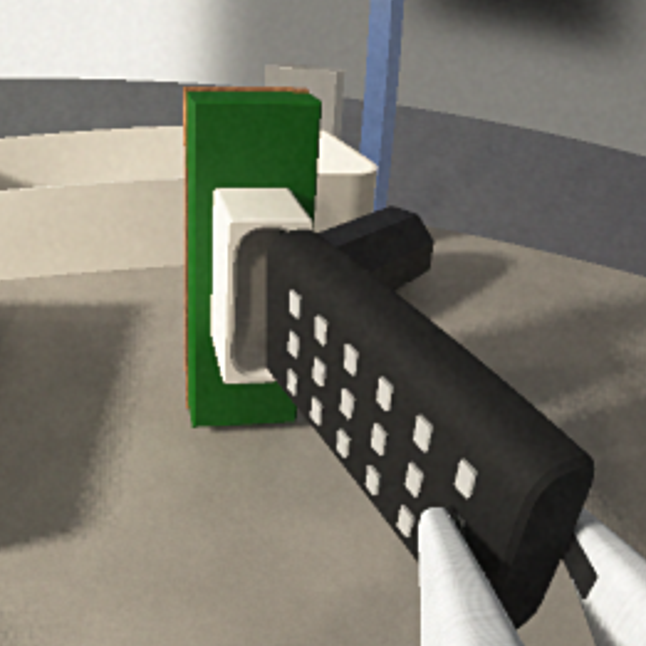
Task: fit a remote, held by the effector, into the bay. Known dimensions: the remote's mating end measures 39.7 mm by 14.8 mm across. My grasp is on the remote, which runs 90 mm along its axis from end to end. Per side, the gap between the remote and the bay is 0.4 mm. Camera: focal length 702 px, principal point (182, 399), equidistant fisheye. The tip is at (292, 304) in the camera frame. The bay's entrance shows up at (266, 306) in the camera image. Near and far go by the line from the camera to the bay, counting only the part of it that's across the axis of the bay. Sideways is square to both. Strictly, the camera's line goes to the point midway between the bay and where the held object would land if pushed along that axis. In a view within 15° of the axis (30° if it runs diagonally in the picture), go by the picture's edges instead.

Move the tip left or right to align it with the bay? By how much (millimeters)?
5.9 mm left
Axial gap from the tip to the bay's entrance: 7.1 mm
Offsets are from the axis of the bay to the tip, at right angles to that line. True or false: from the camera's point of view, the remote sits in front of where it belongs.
True
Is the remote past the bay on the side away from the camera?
No
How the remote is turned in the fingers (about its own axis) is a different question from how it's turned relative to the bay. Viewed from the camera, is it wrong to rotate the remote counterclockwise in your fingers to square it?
Yes
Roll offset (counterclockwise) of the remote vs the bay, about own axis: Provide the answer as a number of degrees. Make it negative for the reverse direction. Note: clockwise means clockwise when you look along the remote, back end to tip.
3
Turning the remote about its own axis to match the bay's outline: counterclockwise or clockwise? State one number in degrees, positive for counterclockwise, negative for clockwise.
-3
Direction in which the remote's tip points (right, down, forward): [-0.31, -0.53, 0.79]
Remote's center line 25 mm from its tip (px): (342, 355)
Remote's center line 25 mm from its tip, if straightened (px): (317, 357)
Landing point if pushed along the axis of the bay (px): (286, 292)
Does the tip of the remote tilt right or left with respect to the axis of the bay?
Left
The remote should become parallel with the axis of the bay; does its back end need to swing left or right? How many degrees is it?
12° left
